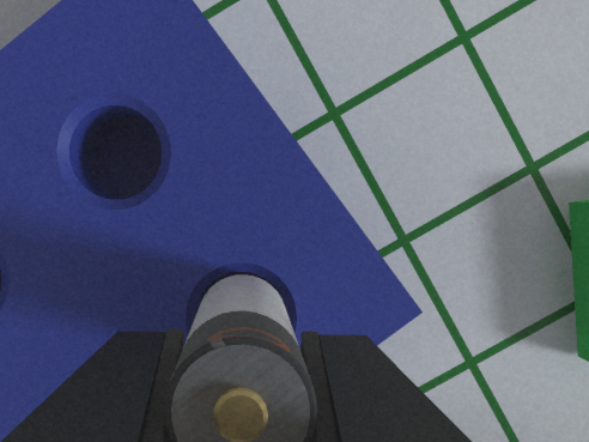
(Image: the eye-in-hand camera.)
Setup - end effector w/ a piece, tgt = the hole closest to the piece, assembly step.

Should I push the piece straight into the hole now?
Yes. It's lined up and straight, so slide it straight in.
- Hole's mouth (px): (241, 318)
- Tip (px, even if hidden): (242, 318)
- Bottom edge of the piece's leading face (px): (242, 359)
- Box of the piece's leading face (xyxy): [200, 276, 284, 359]
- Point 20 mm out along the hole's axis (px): (240, 348)
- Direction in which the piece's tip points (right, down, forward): [0.02, -0.14, 0.99]
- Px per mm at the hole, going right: 8.4
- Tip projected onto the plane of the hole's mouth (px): (242, 317)
